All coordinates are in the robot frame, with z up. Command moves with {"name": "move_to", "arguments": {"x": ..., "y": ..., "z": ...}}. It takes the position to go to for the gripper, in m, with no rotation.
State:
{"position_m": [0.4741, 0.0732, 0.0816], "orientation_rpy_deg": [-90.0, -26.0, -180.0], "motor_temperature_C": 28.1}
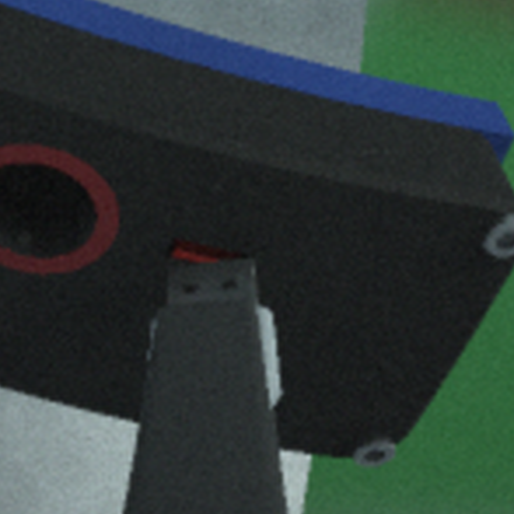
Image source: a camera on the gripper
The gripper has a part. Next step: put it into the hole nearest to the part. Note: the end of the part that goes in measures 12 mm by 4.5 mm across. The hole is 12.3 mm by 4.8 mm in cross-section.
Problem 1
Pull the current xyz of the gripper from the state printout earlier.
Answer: [0.4741, 0.0732, 0.0816]
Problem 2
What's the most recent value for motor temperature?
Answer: 28.1 C
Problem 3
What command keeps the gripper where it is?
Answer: {"name": "move_to", "arguments": {"x": 0.4741, "y": 0.0732, "z": 0.0816}}
